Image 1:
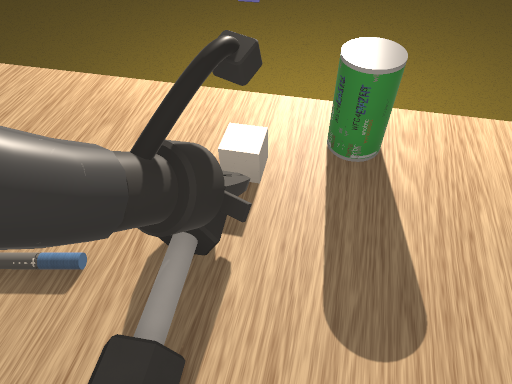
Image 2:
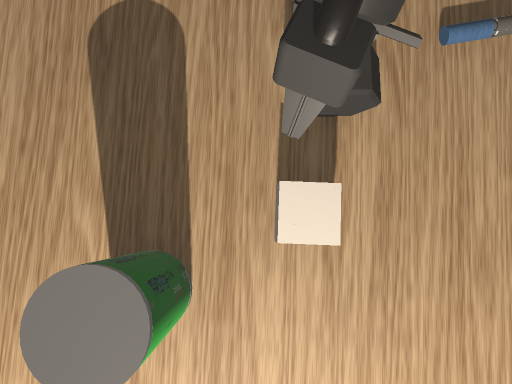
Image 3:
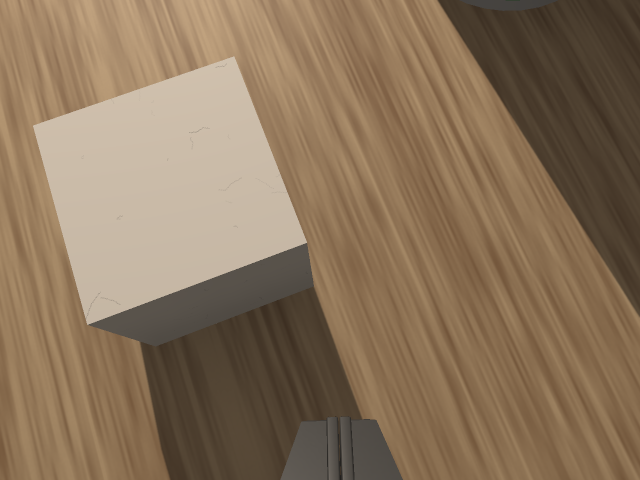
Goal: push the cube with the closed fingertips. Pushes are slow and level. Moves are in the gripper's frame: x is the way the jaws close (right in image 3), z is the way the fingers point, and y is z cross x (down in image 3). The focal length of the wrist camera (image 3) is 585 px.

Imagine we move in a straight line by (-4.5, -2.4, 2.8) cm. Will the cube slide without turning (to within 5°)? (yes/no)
no
